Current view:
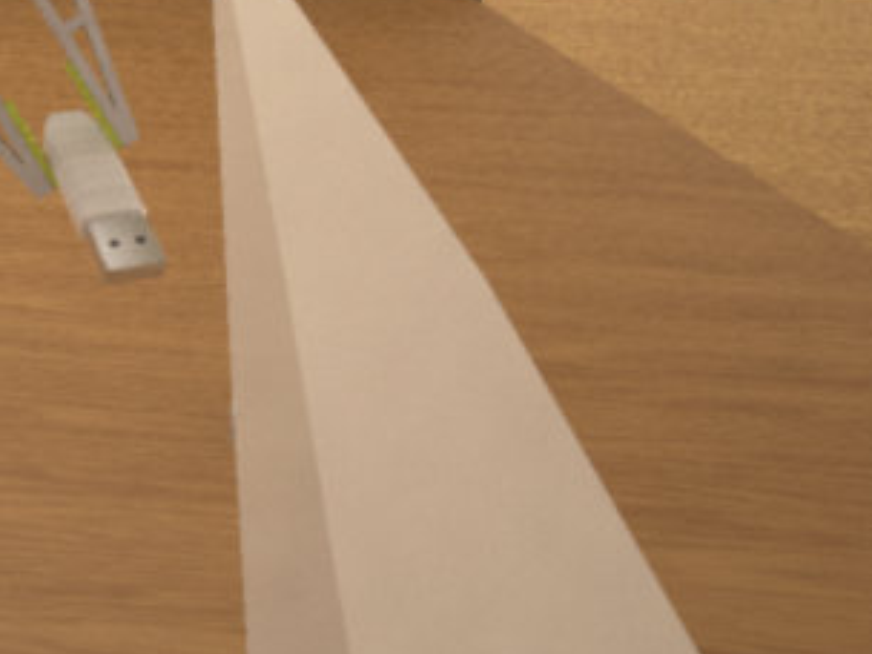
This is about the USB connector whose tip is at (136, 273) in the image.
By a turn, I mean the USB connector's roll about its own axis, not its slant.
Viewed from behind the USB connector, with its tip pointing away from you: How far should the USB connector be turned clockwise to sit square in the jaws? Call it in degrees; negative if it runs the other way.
31
